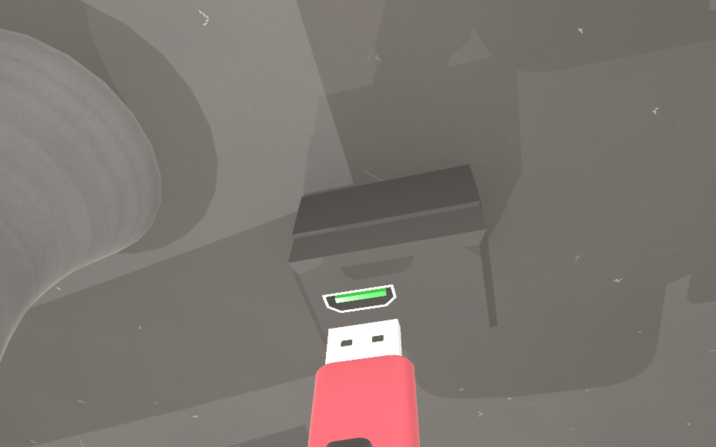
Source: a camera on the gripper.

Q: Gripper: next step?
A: Tilt the held HDMI plug's rear end 3° toward the viewer, pivoting on its tip. Move the held HDMI plug 1.3 mm to the left. Then slide it straight in.
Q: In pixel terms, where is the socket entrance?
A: (360, 299)
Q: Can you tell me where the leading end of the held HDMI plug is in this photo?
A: (365, 330)
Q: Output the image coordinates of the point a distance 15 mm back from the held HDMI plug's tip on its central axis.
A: (364, 398)
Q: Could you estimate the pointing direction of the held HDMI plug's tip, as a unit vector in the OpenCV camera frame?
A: [0.03, -0.63, 0.78]
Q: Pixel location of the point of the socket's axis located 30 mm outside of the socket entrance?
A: (353, 431)
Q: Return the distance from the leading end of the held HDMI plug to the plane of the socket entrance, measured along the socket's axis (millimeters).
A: 8.7 mm
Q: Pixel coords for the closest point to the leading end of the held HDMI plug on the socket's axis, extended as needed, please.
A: (358, 330)
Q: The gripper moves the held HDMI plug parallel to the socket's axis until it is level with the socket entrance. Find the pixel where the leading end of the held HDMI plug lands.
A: (366, 298)
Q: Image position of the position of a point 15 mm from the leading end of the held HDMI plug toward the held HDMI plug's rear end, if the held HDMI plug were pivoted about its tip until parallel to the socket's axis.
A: (363, 396)
